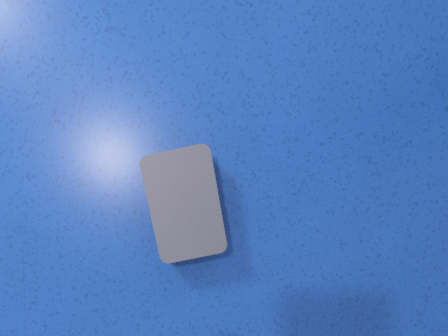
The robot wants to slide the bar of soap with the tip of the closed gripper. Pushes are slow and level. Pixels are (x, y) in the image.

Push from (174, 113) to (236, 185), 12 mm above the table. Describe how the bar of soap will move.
It slides, and turns clockwise by about 40° (seen from above).
